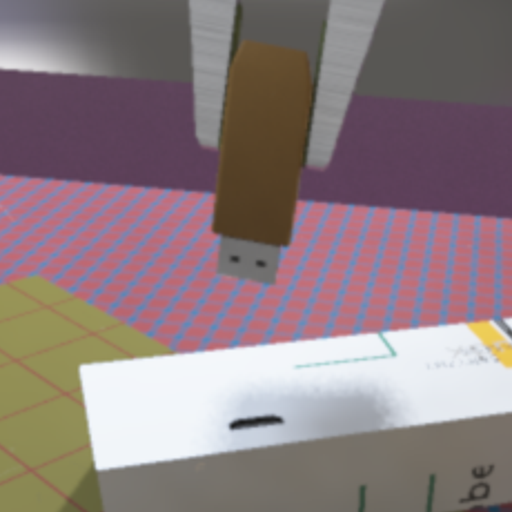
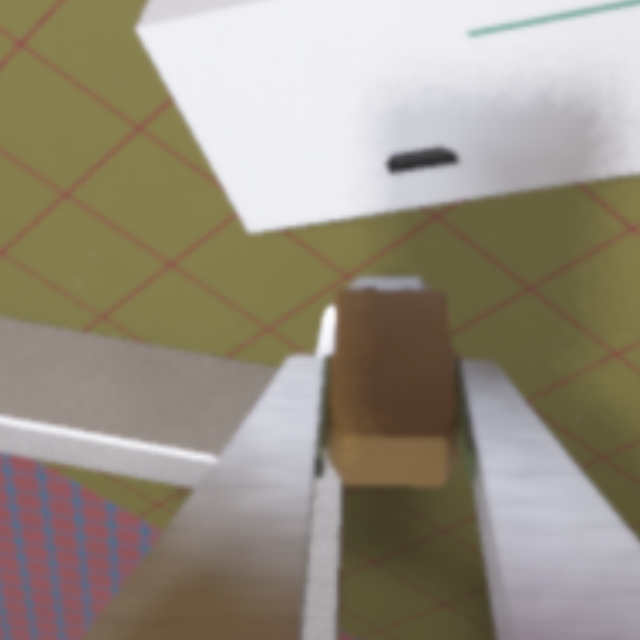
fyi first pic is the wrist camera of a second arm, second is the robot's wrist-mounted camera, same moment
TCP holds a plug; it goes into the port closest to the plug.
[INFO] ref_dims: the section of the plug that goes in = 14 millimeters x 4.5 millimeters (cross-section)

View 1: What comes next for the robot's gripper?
Swing the plug's tail end 9.9° left and 19.4° towards the camera, pivoting on its tip. Twist it 19.2° counterclockwise, as seen from its tail end. Shift the plug 1 mm right and 4 mm towards the camera. Then push it straight in.
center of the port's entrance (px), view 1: (255, 421)
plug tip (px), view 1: (246, 279)
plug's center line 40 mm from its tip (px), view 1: (270, 96)
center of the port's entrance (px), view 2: (420, 159)
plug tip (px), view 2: (389, 288)
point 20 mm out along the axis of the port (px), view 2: (408, 233)
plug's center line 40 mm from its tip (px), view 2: (392, 421)
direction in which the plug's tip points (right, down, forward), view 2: [-0.01, -0.40, 0.91]
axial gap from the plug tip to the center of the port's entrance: 37 mm
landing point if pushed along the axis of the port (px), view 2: (413, 145)
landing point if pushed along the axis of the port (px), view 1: (251, 414)

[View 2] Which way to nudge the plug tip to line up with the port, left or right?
right

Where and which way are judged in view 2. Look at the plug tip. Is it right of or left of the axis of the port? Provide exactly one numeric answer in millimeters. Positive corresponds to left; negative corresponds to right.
2
